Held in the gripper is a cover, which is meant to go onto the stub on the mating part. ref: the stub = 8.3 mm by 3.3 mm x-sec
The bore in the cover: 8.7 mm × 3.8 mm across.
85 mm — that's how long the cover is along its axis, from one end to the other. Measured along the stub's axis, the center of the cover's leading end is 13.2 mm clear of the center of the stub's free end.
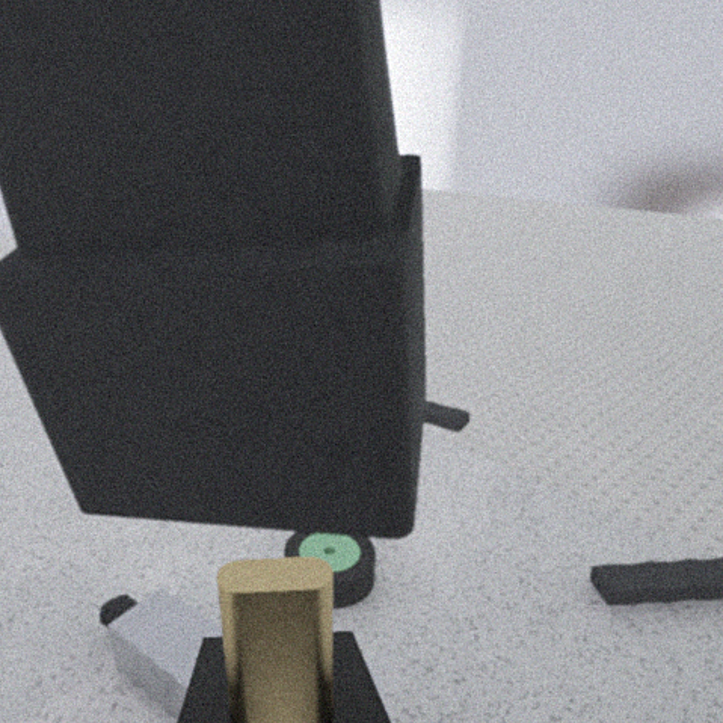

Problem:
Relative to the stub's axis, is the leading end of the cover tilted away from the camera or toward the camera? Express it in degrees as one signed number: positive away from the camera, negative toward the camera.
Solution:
+7
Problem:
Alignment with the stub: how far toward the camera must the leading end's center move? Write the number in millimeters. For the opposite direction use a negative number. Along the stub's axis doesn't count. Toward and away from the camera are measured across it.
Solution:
-4.2
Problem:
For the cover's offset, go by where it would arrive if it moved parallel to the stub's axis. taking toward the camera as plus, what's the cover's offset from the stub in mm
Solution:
+4.2 mm
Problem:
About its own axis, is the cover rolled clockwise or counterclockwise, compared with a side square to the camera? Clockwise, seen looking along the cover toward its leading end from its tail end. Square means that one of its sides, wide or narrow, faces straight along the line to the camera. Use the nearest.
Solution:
clockwise
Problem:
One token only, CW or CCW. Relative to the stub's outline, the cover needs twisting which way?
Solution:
CCW
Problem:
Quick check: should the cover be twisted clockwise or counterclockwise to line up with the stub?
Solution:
counterclockwise
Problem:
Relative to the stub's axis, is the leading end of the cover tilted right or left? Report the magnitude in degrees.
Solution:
right, 7°
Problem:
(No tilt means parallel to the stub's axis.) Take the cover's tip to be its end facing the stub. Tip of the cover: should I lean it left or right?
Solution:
Left.
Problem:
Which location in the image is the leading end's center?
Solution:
(261, 448)
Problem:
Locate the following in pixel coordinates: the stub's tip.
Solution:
(274, 574)
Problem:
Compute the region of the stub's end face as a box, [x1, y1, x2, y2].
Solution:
[217, 557, 332, 592]
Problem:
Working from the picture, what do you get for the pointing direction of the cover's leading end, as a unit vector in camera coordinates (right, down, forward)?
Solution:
[0.17, 0.81, 0.56]
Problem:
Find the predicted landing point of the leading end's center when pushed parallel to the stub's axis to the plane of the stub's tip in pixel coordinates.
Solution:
(271, 619)
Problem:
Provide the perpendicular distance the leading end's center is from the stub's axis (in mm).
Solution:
4.2 mm
